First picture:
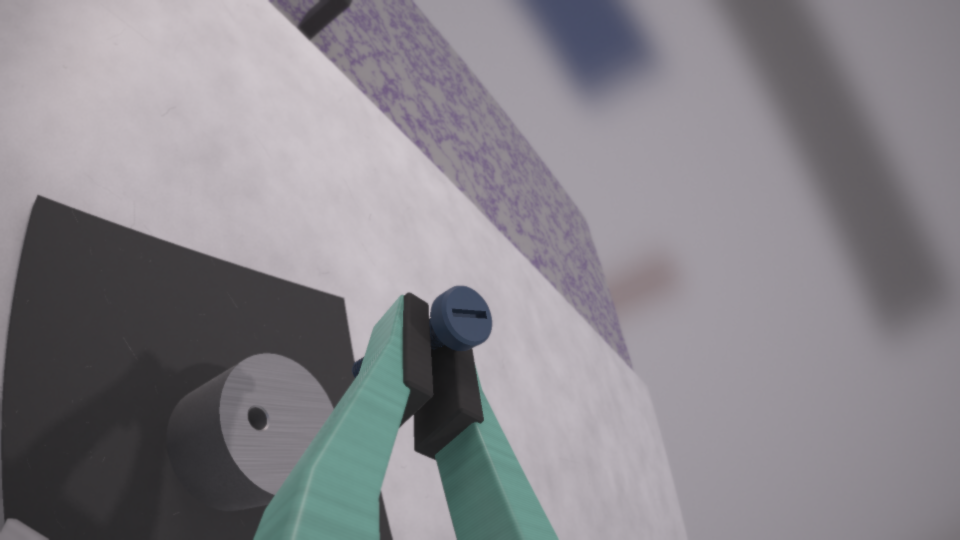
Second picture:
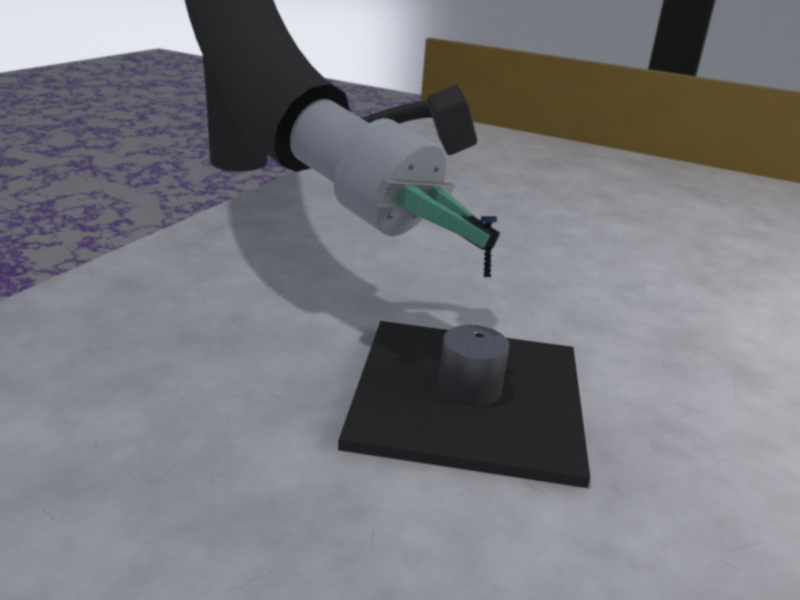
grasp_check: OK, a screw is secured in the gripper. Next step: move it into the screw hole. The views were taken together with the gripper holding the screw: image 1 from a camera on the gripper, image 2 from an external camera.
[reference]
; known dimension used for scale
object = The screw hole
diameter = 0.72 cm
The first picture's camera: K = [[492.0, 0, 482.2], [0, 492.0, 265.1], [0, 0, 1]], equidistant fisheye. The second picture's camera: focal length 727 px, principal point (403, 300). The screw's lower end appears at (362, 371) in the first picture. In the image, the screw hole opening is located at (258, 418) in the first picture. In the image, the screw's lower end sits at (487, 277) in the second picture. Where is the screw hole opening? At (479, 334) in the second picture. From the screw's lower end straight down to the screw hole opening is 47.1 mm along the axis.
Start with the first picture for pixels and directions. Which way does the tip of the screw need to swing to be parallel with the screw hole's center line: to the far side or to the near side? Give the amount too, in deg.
20 degrees to the near side
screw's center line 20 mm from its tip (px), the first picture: (403, 349)
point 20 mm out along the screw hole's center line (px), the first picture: (297, 401)
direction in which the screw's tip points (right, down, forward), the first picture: [-0.63, 0.40, 0.67]
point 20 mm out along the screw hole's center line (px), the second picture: (482, 311)
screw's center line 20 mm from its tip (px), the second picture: (487, 248)
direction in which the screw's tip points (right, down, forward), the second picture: [-0.01, 0.99, 0.13]
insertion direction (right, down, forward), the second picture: [-0.07, 0.88, 0.46]
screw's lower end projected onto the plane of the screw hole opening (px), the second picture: (479, 334)
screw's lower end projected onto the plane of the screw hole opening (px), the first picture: (257, 418)
